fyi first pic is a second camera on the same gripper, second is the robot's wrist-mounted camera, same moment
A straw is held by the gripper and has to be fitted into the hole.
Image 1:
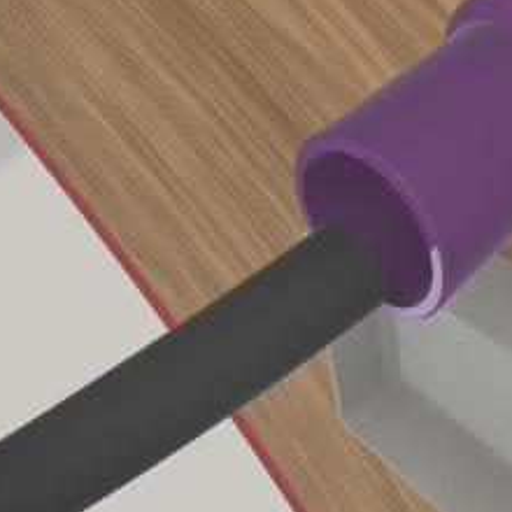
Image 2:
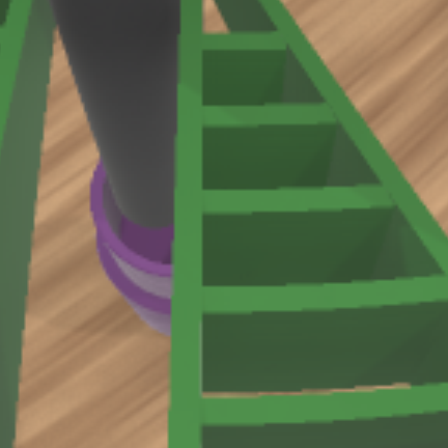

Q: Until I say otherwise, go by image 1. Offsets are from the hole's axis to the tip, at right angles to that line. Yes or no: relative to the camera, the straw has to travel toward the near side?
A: Yes

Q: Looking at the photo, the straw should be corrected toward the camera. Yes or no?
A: Yes

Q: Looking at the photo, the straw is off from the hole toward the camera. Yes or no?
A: No

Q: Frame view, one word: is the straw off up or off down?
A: down

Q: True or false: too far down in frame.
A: True

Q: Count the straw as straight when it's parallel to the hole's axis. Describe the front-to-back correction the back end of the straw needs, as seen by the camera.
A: Leaning toward the camera

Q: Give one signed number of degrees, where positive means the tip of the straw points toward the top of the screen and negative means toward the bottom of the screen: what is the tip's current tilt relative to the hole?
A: -2
